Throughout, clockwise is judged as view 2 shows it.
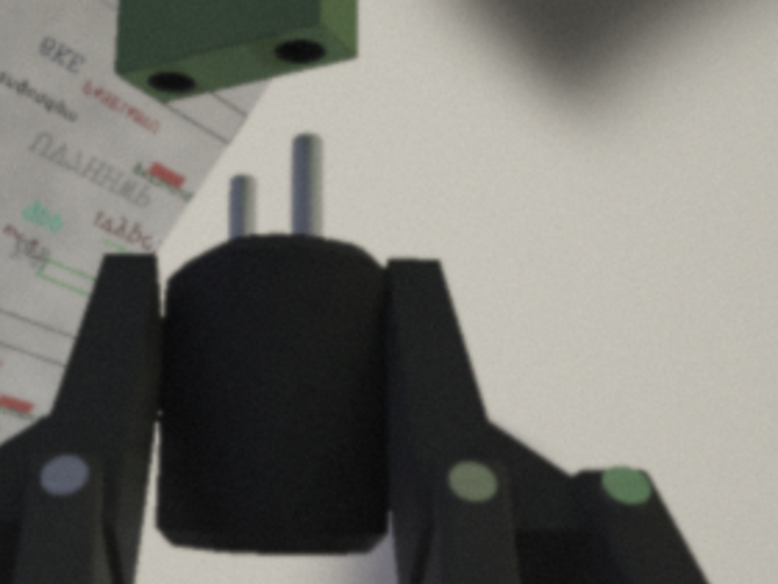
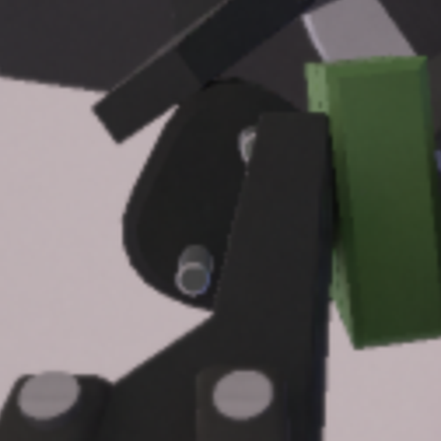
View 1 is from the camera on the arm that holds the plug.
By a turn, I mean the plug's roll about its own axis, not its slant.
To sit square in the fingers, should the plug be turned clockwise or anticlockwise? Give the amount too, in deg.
clockwise, 28 degrees
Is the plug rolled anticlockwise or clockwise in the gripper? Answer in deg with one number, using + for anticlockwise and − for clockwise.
28
